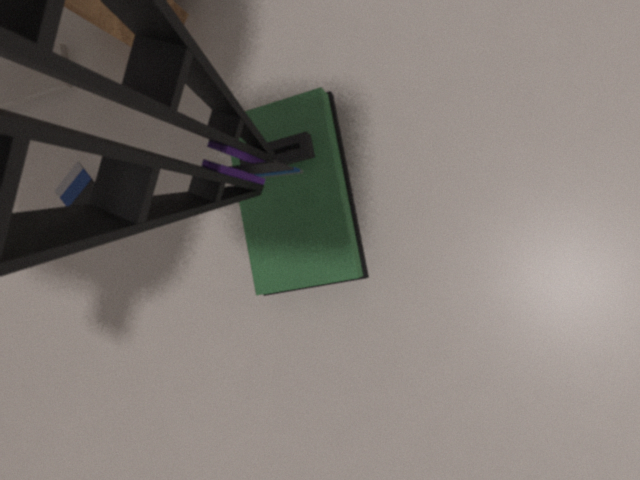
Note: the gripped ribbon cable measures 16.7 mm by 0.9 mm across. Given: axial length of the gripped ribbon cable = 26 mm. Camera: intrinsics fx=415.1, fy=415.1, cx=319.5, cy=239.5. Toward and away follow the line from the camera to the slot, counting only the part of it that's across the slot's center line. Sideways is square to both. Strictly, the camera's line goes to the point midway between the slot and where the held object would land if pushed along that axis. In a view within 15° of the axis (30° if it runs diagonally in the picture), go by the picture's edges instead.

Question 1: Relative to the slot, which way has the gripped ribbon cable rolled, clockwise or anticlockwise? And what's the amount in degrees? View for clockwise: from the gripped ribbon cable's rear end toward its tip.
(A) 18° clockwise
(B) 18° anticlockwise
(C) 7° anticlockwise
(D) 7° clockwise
D
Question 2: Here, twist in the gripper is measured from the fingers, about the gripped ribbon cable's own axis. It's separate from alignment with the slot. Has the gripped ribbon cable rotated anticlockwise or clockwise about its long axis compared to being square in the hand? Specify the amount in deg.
Anticlockwise, 24°
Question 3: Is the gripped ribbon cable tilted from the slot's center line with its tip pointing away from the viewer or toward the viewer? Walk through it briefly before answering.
Tip at [276, 175]
20 mm back along its center line: [250, 168]
If it were straight, that would be at [244, 163]
The difference has a component of 6.8 px toward the viewer
At about 3.63 px/mm, that's 6.8 / 3.63 = 1.9 mm
Its rear end leans asin(1.9 / 20) = 5° that way, so its tip points away from the viewer
=> Away
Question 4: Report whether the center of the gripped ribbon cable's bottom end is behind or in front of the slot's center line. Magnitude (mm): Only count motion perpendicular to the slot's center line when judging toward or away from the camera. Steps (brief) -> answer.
Tip at [276, 175], slot at [272, 152]
Gap along the axis ≈ 2.3 mm
Pushed straight in, it lands at [279, 176]
Its miss has a component of 14.8 px toward the viewer
Scale that way ≈ 3.05 px/mm
Offset = 14.8 / 3.05 = 4.9 mm
=> In front, 4.9 mm
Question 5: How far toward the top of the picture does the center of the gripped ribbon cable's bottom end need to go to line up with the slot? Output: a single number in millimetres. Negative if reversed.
5.7
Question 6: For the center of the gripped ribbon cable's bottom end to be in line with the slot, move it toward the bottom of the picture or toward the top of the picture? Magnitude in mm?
Up, 5.7 mm
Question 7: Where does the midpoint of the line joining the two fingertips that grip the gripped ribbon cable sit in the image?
[260, 171]
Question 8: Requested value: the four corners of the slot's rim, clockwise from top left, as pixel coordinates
[246, 157], [298, 142], [299, 147], [247, 162]
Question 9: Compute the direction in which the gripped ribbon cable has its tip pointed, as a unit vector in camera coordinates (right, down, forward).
[0.22, -0.07, 0.97]
